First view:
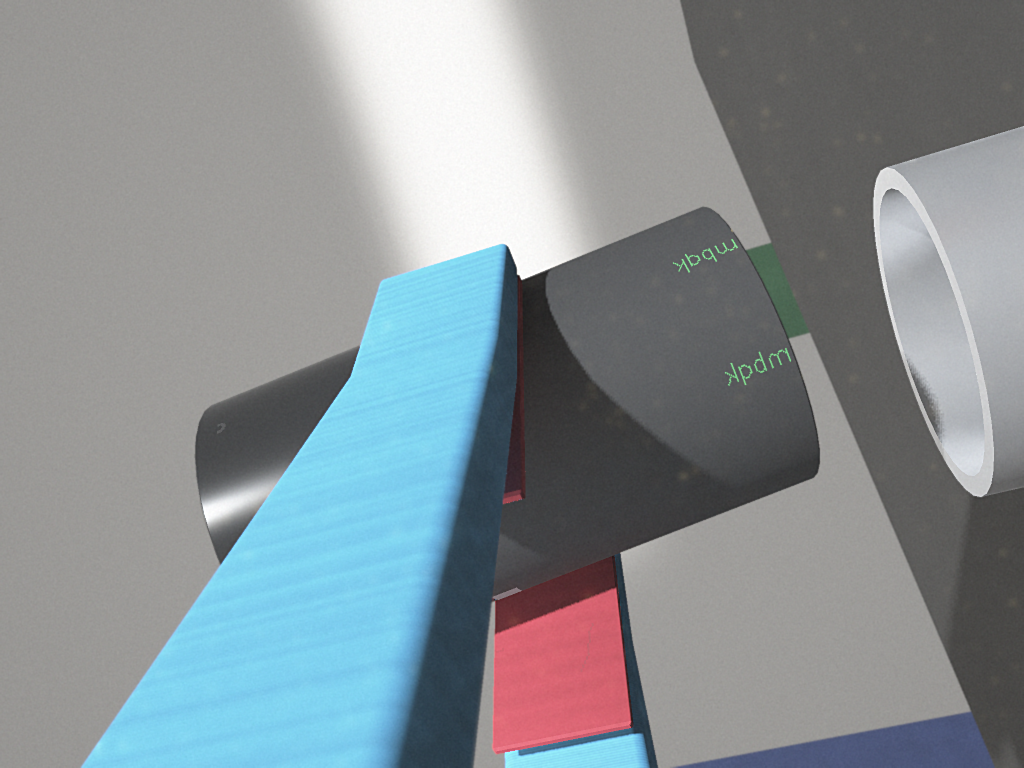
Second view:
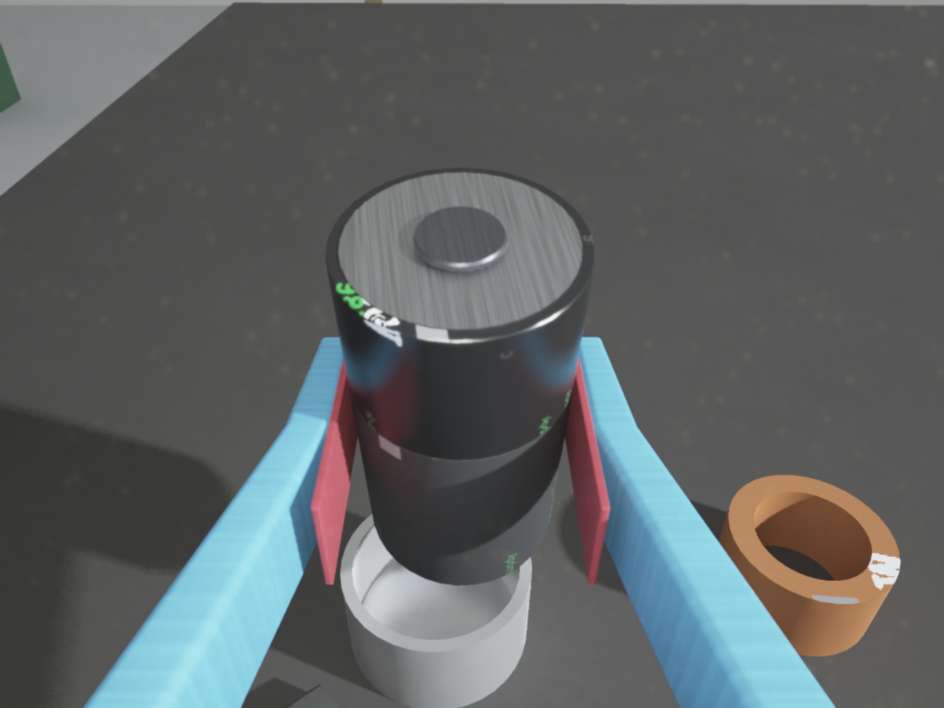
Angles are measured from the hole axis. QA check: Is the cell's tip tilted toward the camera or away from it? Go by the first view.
The tip is tilted 8° away from the camera.

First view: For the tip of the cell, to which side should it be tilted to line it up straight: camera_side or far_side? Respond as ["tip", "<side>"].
["tip", "camera_side"]

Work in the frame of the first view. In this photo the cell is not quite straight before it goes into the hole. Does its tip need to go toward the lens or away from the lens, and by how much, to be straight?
Toward the lens, 8°

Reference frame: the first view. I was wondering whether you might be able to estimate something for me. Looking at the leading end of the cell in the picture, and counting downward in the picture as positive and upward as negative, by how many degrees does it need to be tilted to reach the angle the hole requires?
+7°

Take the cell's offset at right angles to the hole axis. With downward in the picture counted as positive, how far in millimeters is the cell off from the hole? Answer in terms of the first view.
-4.0 mm

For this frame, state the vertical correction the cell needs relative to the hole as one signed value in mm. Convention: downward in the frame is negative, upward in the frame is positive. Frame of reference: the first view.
-4.0 mm

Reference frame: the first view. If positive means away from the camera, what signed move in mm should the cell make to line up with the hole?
+3.1 mm

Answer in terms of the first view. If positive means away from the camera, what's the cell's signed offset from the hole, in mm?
-3.1 mm

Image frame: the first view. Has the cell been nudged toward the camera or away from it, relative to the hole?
Toward it
